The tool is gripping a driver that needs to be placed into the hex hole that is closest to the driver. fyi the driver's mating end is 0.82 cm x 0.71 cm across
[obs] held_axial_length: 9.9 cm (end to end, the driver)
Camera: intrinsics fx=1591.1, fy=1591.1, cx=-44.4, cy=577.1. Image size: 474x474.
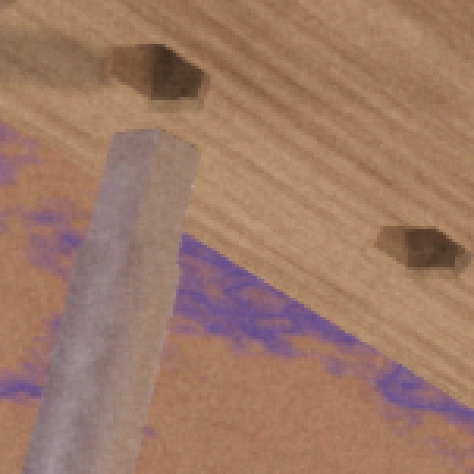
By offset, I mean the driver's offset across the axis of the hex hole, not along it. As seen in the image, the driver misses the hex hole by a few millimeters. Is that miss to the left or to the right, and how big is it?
To the right, 2.0 mm

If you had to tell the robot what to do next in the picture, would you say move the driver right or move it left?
I'd say move it left.

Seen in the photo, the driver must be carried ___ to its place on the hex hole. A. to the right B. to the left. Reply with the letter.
B

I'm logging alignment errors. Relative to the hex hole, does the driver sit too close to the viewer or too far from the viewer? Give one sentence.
It sits too close to the viewer.

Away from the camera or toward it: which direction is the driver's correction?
Away from the camera.

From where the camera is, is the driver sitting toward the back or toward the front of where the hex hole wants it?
front

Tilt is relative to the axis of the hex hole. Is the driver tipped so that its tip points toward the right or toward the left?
Its tip points toward the left.

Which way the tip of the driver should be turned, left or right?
It should be turned to the right.
